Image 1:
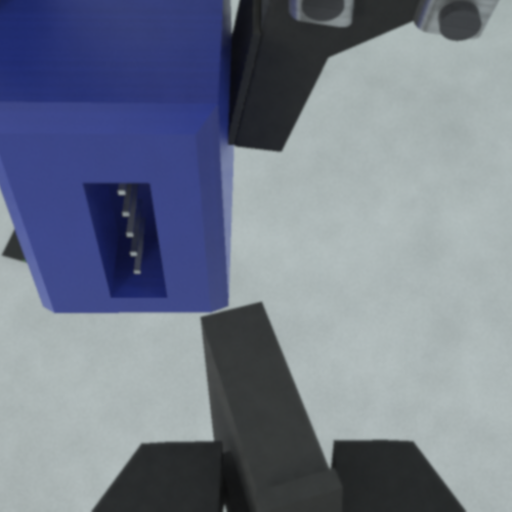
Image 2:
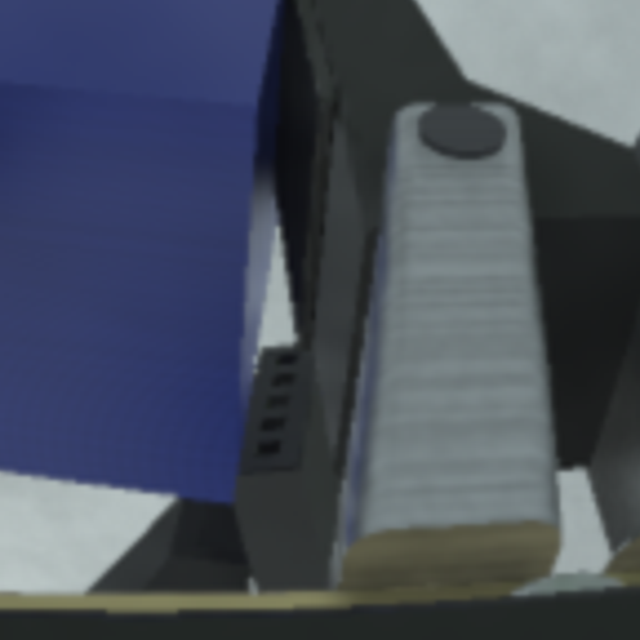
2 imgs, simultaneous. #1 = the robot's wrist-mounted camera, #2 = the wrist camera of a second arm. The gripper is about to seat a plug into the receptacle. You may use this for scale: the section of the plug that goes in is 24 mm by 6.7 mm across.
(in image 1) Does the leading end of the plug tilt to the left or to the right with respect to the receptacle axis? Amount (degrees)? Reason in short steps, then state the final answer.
Leading end at (236, 380)
10 mm back along its center line: (261, 453)
If it were straight, that would be at (234, 468)
The difference has a component of 25.2 px to the right
At about 9.51 px/mm, that's 25.2 / 9.51 = 2.6 mm
Its tail end leans asin(2.6 / 10) = 15° that way, so its leading end points to the left
Answer: left, 15 deg

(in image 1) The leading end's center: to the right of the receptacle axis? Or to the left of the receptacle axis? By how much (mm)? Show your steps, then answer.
Leading end at (236, 380), receptacle at (128, 245)
Gap along the axis ≈ 14.6 mm
Pushed straight in, it lands at (239, 269)
Its miss has a component of 112.0 px to the right
Scale that way ≈ 8.42 px/mm
Offset = 112.0 / 8.42 = 13.3 mm
Answer: right, 13.3 mm

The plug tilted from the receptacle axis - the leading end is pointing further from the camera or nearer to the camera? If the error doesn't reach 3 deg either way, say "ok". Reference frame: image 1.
further

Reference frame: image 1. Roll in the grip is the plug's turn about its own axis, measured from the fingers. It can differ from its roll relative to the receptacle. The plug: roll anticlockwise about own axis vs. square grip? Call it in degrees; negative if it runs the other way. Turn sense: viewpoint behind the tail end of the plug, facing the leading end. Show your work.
Across its leading end, its midline runs from (207, 388) to (265, 372)
Square in the fingers, that would run from (207, 387) to (265, 373)
So it's rolled about 2° anticlockwise
Answer: 2

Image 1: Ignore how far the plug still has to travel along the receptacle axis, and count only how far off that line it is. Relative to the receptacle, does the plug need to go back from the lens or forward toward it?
Forward toward the lens, 3.9 mm.

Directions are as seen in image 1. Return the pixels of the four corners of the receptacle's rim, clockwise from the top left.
(82, 182), (149, 183), (167, 298), (110, 298)

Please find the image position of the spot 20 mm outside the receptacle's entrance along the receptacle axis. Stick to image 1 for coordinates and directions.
(110, 408)

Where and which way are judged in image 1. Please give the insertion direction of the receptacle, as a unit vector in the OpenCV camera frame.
[-0.02, -0.77, 0.63]

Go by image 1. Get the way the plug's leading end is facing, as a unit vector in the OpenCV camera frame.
[-0.32, -0.57, 0.75]

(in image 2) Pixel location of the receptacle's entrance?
(134, 305)

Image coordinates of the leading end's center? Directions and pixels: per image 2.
(278, 401)

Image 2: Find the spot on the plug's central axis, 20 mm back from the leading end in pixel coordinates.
(317, 565)

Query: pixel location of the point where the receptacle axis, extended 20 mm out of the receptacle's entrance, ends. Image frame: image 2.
(135, 462)

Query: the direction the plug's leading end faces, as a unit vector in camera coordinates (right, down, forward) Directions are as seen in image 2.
[-0.24, -0.94, -0.23]

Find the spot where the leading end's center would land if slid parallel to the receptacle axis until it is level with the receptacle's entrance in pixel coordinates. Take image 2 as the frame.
(289, 283)

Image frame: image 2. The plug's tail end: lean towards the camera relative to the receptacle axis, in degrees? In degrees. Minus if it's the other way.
16

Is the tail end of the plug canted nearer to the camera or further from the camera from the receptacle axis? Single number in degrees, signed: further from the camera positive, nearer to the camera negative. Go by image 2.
-16

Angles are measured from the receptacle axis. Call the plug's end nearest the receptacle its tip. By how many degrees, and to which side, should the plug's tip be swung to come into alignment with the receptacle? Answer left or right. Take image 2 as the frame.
15 degrees, right
